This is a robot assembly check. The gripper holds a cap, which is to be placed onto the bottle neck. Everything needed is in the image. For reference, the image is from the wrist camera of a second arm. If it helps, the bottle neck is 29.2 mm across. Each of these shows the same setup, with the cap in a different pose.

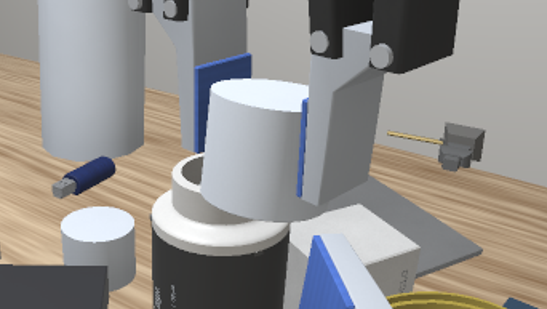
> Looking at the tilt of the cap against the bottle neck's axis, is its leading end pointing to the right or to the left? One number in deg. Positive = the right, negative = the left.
-5
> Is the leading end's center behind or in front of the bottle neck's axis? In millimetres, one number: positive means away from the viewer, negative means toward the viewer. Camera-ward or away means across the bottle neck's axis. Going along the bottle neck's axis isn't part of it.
-20.8

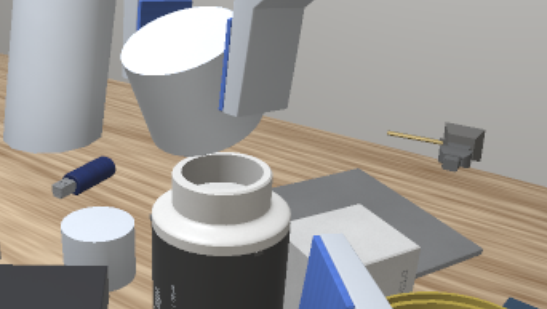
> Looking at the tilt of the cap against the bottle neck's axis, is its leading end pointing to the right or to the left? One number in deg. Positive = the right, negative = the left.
+15
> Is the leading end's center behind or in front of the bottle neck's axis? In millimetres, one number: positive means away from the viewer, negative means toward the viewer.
+4.7

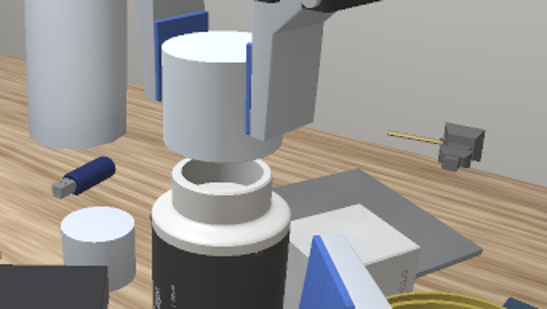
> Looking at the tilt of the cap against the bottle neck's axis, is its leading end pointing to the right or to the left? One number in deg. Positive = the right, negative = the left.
0
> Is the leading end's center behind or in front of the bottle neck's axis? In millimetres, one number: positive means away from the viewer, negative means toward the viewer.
0.0

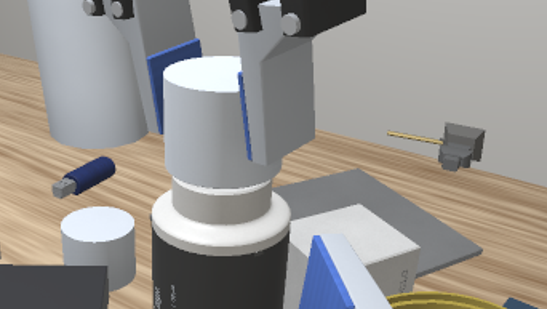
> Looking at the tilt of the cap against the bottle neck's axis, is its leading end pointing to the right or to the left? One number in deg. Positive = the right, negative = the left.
0
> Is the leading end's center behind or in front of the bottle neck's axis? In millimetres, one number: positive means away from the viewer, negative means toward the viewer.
+0.2

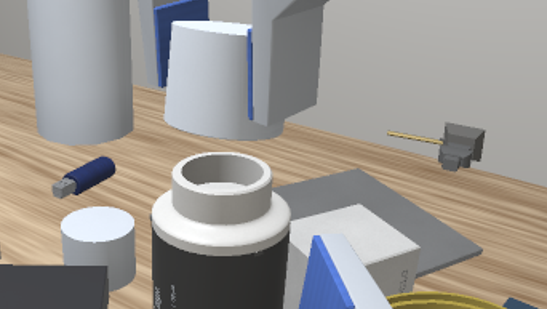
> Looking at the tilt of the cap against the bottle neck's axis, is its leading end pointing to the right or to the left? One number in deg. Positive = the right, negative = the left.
-5
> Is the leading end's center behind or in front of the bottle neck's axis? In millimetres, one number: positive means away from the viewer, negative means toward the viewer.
+0.1

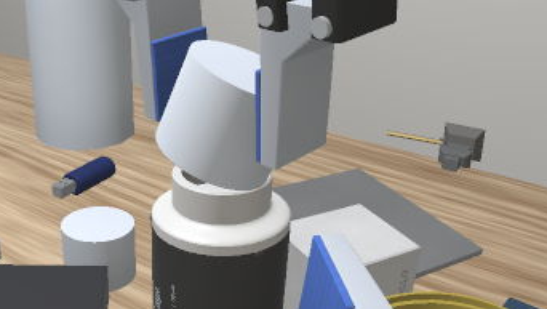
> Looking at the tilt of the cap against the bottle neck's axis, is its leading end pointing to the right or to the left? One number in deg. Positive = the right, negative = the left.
-21
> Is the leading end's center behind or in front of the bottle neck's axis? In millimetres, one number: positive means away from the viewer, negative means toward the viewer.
-4.5
